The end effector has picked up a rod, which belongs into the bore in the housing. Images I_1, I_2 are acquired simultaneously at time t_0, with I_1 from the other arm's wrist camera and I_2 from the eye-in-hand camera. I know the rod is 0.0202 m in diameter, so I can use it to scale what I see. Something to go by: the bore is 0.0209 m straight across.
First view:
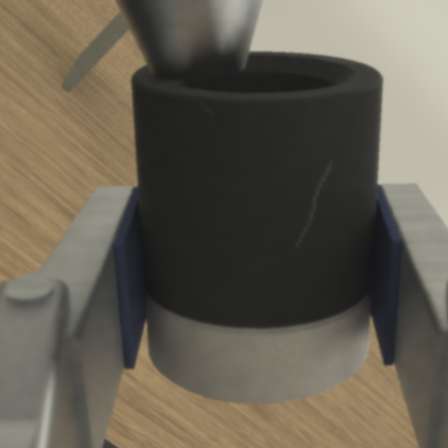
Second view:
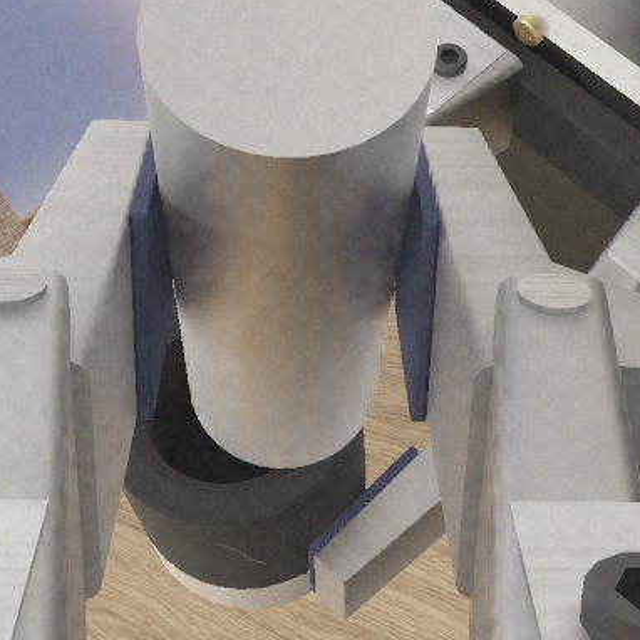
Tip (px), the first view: [198, 68]
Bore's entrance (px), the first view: [257, 72]
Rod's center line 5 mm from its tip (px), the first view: [194, 27]
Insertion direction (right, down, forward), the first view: [0.00, 0.92, 0.38]
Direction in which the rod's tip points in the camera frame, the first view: [0.06, 0.90, 0.43]
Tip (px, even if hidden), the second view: [282, 417]
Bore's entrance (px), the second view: [226, 392]
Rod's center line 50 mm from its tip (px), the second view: [285, 206]
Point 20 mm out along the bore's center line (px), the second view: [205, 319]
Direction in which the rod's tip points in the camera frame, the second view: [-0.06, 0.47, 0.88]
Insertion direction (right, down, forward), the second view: [0.02, 0.49, 0.87]
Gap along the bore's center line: 1 mm
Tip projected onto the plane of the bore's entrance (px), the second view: [283, 420]
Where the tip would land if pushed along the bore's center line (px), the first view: [198, 75]
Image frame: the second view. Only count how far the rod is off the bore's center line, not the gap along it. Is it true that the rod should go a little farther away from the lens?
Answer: Yes
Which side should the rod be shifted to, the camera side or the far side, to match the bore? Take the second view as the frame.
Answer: The far side, 5 mm.
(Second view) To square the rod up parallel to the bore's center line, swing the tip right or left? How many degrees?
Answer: Right, 4 degrees
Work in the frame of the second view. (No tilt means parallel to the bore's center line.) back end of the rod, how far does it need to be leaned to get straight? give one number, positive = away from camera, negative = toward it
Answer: +2°
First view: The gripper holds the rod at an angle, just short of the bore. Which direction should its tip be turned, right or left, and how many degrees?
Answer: Left, 4 degrees
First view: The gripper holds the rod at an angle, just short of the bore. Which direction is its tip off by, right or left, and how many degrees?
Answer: Right, 4 degrees
